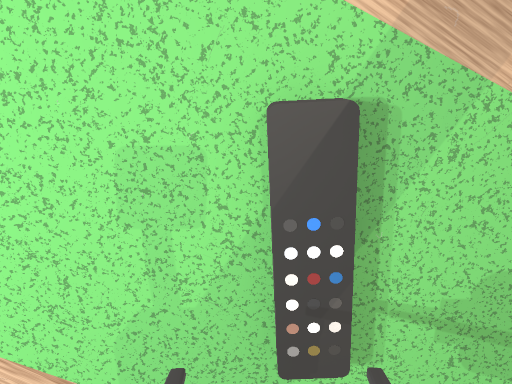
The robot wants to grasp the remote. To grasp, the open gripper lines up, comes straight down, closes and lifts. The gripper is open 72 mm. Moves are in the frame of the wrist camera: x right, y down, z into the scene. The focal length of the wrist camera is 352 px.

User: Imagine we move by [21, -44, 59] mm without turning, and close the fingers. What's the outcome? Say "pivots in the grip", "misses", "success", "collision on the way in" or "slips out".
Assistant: success
